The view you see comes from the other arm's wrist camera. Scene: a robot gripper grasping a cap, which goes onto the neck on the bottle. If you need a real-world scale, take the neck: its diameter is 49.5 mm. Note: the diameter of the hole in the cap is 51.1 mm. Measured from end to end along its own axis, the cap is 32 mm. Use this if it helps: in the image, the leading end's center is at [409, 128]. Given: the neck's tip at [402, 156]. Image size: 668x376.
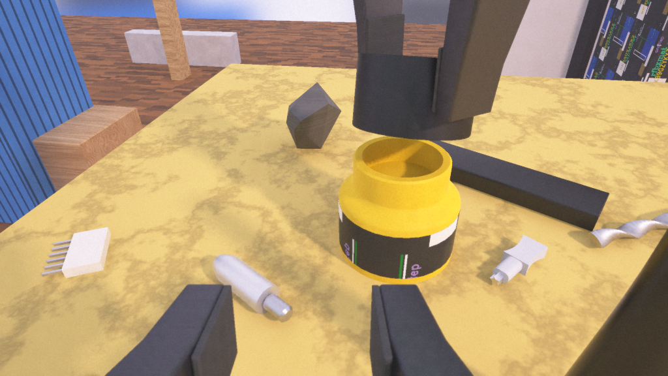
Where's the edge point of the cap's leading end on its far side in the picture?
[409, 121]
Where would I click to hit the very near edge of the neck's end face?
[399, 181]
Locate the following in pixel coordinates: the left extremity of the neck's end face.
[355, 152]
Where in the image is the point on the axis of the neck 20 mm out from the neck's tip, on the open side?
[405, 119]
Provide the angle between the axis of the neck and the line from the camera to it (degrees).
61°
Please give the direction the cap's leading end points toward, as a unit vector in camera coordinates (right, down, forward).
[-0.07, 0.95, 0.30]
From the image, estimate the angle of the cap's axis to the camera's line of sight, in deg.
81°
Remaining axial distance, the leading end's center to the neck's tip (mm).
18.0 mm
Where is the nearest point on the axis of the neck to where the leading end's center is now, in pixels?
[404, 123]
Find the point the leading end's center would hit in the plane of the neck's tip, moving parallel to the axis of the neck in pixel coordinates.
[406, 162]
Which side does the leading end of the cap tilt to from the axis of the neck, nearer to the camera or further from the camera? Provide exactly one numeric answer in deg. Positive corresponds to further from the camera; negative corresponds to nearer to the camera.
-16
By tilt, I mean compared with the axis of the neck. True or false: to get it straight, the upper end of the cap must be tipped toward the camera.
True
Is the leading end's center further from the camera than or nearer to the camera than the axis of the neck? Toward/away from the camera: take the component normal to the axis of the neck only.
Nearer
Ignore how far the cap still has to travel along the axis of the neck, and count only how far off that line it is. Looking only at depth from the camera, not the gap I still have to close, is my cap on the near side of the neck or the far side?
It's on the near side.
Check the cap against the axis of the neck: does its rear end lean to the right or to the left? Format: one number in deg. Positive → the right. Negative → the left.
2
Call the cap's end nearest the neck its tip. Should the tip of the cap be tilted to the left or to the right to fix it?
The tip should be tilted to the right.
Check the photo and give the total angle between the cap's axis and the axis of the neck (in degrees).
17°
